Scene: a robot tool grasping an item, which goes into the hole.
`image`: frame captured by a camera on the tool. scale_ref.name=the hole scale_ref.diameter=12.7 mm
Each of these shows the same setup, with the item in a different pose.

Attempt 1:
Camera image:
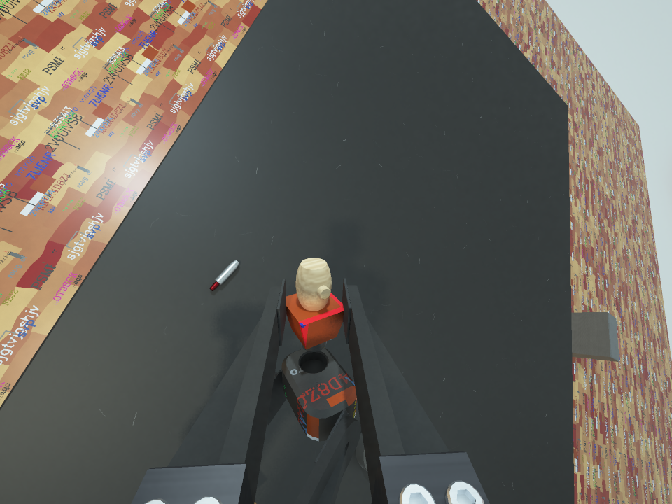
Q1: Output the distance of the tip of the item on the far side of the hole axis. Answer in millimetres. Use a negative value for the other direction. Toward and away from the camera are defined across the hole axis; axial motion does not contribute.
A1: 0.0
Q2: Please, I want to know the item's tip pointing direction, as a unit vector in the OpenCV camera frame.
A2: [-0.04, 0.91, 0.42]

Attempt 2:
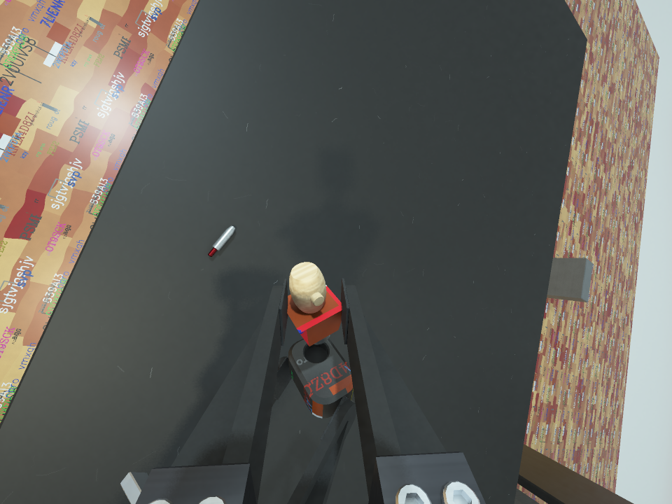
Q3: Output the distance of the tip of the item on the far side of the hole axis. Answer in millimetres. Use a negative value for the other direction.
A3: -4.9
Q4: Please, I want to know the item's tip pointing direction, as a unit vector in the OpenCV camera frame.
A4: [0.09, 0.78, 0.62]

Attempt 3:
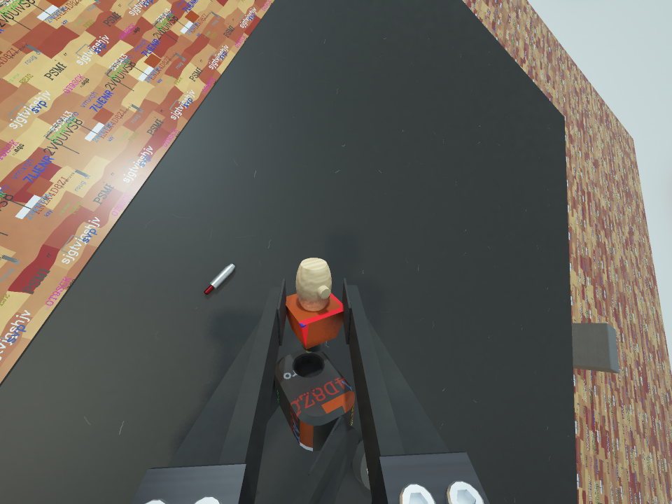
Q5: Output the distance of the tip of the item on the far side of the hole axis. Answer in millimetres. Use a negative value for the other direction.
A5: 6.0
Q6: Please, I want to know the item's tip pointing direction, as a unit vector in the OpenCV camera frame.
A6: [-0.04, 0.91, 0.42]

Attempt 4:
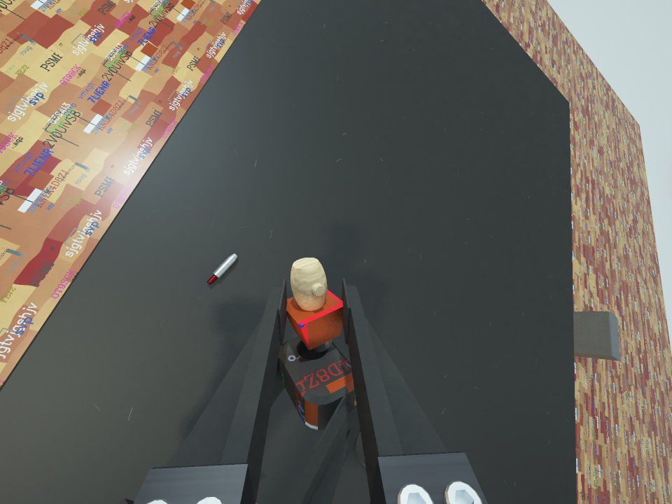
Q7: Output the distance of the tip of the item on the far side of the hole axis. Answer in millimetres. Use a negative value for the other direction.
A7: 0.7
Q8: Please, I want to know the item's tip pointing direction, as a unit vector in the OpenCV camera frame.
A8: [0.11, 0.91, 0.39]
